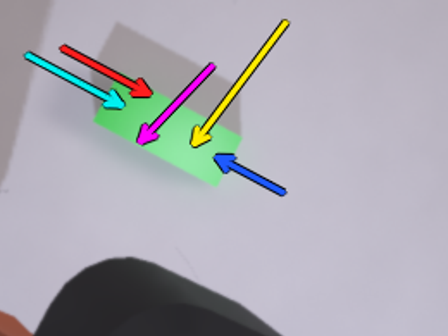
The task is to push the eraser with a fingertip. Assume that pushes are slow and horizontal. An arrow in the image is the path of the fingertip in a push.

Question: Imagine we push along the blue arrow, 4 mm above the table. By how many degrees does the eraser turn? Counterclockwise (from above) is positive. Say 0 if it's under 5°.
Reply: 0

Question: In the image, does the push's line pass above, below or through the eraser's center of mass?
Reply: Through it

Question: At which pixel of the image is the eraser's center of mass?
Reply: (168, 130)

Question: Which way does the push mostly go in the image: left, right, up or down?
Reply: left
